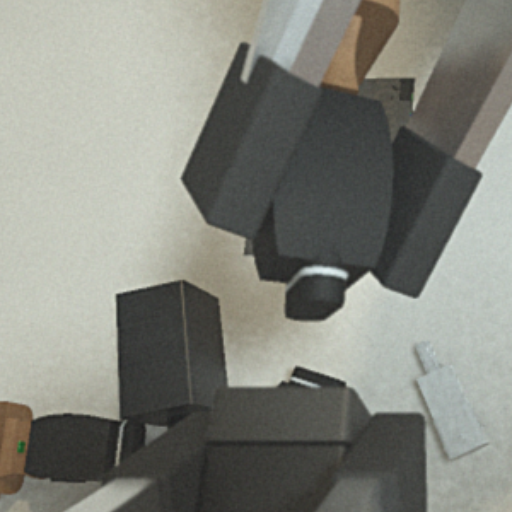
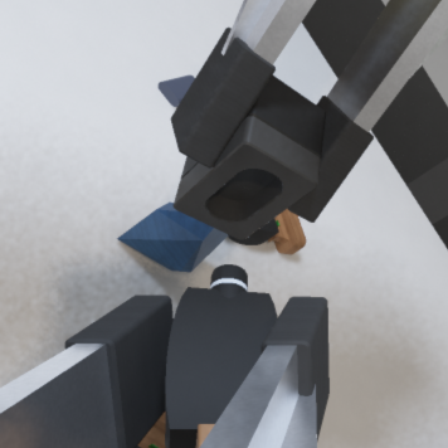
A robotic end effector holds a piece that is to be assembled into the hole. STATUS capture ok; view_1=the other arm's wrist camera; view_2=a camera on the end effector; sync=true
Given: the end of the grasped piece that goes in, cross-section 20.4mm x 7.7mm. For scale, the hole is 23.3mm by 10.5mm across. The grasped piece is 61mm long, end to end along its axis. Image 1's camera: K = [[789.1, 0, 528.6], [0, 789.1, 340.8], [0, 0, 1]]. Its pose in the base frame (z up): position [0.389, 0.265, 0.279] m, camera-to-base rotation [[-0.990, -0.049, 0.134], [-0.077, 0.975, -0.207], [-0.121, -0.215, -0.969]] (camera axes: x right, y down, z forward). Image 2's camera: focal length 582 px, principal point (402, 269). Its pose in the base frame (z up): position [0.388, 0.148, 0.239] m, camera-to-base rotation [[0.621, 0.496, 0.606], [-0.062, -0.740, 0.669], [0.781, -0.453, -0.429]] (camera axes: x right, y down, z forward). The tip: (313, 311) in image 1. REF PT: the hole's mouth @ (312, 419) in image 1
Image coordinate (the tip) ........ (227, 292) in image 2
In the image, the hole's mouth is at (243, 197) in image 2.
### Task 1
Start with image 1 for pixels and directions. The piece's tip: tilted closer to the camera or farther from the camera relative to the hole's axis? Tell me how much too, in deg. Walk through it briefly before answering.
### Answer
Tip at (313, 311)
30 mm back along its center line: (321, 151)
If it were straight, that would be at (329, 168)
The difference has a component of 18.7 px closer to the camera
At about 3.06 px/mm, that's 18.7 / 3.06 = 6.1 mm
Its tail end leans asin(6.1 / 30) = 12° that way, so its tip points farther from the camera
Final answer: farther, 12°
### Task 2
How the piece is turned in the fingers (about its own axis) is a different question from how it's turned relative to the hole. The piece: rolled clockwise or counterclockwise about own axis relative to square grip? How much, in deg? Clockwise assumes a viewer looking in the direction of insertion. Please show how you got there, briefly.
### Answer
Across its tip, its midline runs from (292, 309) to (334, 313)
Square in the fingers, that would run from (294, 308) to (332, 314)
So it's rolled about 16° clockwise
Final answer: clockwise, 16°
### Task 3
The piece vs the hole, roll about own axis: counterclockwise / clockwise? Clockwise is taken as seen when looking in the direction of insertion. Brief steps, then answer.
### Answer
Across its tip, its midline runs from (292, 309) to (334, 313)
Matched to the hole, that would run from (292, 311) to (334, 311)
So it's rolled about 28° counterclockwise
Final answer: counterclockwise
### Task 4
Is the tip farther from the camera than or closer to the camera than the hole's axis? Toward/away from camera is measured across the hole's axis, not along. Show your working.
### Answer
Image 1: tip at (313, 311), hole at (312, 419)
Image 2: tip at (227, 292), hole at (243, 197)
Let g be the gap along the axis, d the offset away from image 1's camera, and s the offset to the right in image 1
s ≈ -1.8 mm
In image 1 it looks 18.7 mm out along the axis: 0.96 g - 0.28 d = 18.7
In image 2 it looks 21.6 mm out along the axis: 0.8 g + 0.59 d - 0.1 s = 21.6
Solving: g = 21.5 mm, d = 7.1 mm
Final answer: farther
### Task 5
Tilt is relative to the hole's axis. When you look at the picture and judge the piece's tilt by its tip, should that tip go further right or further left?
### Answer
The tip should go further left.
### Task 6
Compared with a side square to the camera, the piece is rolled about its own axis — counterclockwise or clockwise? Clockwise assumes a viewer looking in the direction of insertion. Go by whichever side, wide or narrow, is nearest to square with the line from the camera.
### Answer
counterclockwise
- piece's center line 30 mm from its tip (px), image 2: (218, 414)
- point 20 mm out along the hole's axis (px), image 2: (229, 270)
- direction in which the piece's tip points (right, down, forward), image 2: [-0.14, -0.75, 0.64]
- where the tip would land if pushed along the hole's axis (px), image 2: (242, 215)
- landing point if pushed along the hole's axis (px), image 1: (300, 430)
